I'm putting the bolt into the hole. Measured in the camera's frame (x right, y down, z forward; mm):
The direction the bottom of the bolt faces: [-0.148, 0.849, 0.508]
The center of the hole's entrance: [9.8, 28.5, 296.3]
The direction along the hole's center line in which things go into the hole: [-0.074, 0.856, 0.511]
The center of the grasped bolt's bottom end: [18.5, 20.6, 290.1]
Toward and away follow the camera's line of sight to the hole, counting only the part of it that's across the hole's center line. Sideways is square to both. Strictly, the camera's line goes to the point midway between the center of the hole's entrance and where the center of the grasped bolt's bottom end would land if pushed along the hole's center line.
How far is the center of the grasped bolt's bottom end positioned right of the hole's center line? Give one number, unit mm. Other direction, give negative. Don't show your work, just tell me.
8.1

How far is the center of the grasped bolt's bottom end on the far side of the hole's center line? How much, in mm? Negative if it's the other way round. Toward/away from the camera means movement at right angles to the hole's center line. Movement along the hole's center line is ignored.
-0.4

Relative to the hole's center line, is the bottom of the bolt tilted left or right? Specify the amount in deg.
4 degrees left
